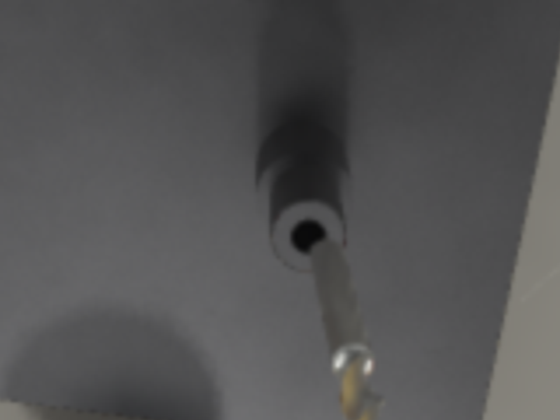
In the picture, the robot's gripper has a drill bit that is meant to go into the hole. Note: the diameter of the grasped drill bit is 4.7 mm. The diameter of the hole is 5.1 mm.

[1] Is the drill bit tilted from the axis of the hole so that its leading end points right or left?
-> Left
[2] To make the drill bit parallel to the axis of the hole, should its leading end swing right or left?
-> Right
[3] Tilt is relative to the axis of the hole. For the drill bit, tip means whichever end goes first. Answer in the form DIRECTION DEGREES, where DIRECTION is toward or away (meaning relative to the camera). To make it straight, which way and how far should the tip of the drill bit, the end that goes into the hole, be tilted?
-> away 5
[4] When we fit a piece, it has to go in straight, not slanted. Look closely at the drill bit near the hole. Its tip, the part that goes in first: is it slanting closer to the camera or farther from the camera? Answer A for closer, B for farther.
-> A
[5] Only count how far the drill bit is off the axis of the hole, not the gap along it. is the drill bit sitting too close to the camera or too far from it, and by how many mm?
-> too close to the camera, 2.8 mm
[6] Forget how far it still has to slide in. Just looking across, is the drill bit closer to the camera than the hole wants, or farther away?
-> closer
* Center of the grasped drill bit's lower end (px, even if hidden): [327, 255]
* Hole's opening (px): [308, 236]
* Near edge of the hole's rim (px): [306, 219]
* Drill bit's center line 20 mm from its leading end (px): [342, 319]
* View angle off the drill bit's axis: 23°
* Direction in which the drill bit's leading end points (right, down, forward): [-0.08, -0.43, 0.90]
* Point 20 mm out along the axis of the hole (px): [313, 283]
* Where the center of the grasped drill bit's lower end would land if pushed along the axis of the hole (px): [322, 215]
